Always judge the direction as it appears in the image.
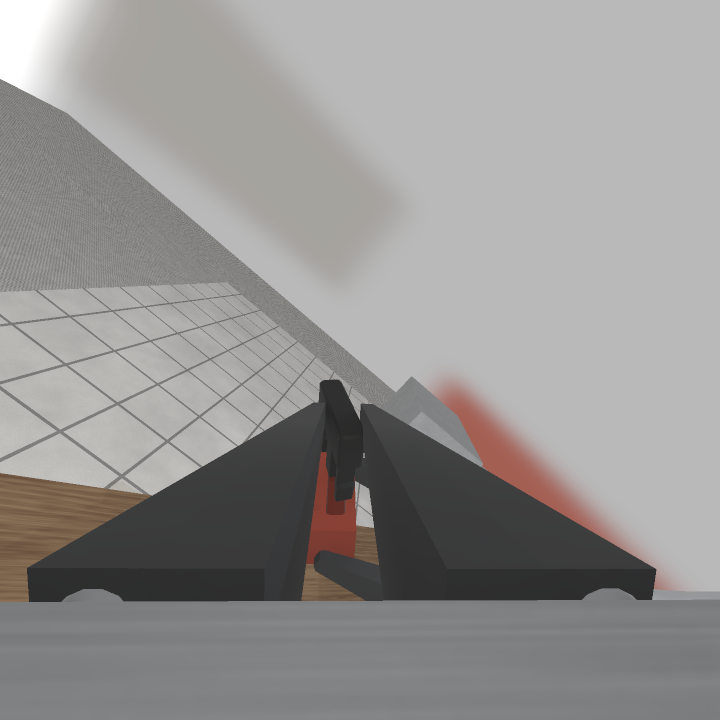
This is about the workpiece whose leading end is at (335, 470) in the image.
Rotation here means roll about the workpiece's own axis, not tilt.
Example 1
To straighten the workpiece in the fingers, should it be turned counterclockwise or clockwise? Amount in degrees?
15° clockwise
